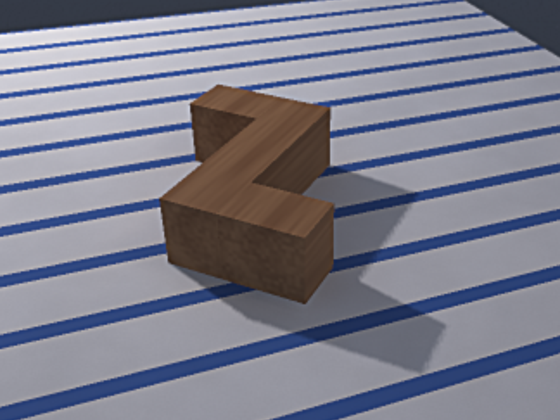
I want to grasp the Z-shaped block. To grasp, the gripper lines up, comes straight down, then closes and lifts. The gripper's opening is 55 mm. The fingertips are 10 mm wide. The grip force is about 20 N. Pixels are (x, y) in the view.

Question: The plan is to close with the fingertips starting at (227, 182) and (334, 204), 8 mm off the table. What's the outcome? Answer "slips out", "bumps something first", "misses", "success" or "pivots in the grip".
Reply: success
